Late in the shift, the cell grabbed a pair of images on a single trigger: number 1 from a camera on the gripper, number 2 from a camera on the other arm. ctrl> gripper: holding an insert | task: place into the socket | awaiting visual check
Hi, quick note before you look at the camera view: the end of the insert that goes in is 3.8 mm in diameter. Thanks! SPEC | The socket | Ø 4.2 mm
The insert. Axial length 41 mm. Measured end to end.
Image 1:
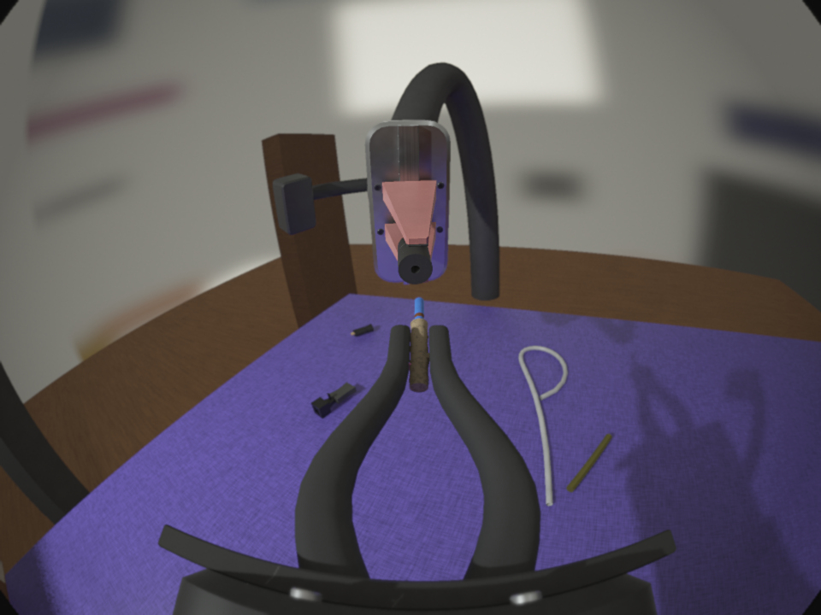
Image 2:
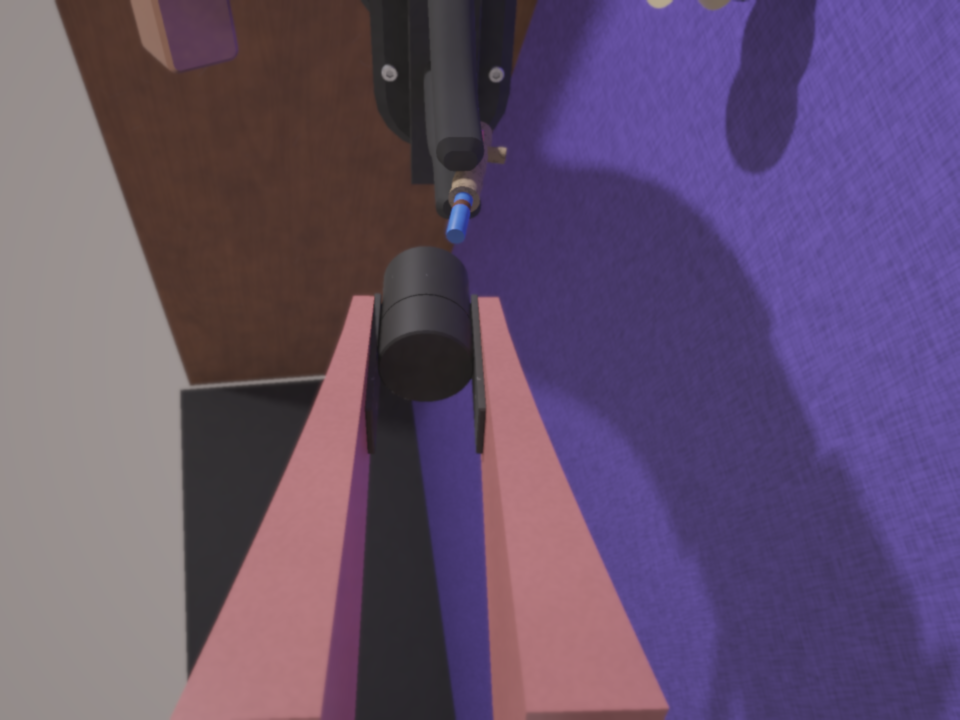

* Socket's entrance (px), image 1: (415, 269)
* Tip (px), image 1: (419, 300)
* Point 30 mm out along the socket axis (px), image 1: (420, 308)
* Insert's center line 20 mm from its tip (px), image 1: (419, 337)
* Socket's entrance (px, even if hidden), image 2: (426, 282)
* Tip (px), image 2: (455, 236)
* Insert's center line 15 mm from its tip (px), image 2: (465, 194)
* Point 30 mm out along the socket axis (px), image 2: (426, 199)
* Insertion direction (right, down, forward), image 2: [0.05, 0.66, -0.75]
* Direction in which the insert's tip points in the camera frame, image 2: [-0.12, 0.70, -0.71]
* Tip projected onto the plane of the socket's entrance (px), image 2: (457, 285)
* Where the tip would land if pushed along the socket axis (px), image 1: (416, 280)
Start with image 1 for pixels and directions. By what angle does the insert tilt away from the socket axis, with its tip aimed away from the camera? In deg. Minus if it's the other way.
-9
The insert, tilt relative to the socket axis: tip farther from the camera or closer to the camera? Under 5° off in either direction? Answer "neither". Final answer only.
Closer
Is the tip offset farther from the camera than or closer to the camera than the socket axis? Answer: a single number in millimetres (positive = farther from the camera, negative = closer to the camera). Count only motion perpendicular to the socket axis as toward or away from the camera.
5.8
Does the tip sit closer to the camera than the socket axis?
No
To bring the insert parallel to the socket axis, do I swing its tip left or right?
Left
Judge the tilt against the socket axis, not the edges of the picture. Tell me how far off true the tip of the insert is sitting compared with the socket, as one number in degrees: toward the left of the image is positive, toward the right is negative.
-5°
